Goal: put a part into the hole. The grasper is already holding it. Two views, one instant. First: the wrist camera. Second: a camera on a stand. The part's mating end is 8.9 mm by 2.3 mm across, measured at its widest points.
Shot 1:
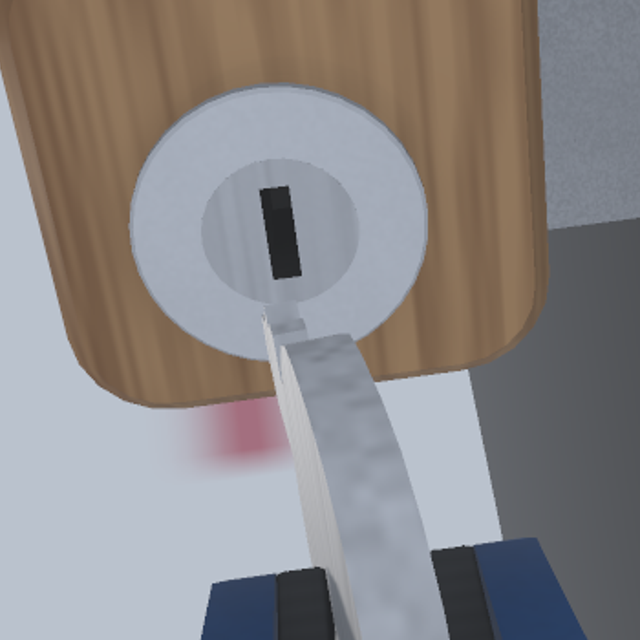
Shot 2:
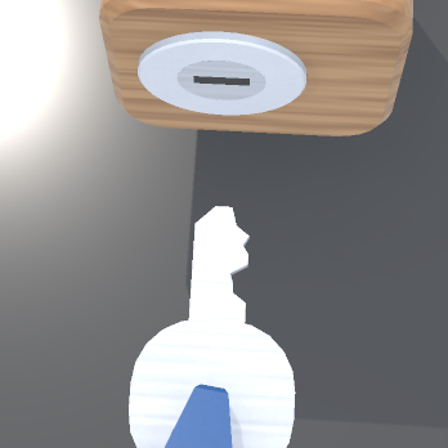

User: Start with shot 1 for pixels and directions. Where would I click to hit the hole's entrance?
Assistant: (280, 233)
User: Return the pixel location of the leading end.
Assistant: (279, 327)
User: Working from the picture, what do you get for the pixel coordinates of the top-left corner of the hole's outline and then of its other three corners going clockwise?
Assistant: (258, 189), (288, 185), (302, 276), (273, 279)
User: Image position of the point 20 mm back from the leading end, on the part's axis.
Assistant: (326, 478)
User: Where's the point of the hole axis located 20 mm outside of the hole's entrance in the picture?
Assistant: (283, 332)
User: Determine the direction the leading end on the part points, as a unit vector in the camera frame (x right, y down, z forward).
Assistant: [-0.22, -0.38, 0.90]
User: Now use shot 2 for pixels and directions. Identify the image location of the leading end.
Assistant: (224, 208)
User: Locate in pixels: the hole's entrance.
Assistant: (221, 80)
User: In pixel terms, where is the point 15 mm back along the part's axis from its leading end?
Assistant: (218, 300)
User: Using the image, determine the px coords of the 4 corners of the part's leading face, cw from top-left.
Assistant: (215, 206), (232, 207), (232, 210), (216, 209)
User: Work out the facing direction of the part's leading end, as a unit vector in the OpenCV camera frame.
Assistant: [0.07, -0.98, 0.19]
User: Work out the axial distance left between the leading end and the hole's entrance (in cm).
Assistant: 2.26
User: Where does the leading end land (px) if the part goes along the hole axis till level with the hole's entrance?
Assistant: (232, 81)
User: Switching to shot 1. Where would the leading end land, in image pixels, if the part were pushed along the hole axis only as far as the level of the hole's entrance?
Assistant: (277, 215)
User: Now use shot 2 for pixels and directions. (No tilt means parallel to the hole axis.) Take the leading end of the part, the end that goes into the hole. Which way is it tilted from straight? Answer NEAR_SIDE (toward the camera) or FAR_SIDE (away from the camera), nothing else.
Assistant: NEAR_SIDE
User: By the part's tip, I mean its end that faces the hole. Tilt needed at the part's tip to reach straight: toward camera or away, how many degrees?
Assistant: Away, 7.7°
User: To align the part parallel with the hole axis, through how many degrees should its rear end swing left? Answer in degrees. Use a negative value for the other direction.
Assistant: 0.3
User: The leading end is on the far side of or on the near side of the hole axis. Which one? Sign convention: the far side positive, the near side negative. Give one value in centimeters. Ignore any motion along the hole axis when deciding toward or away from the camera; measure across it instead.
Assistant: -0.02
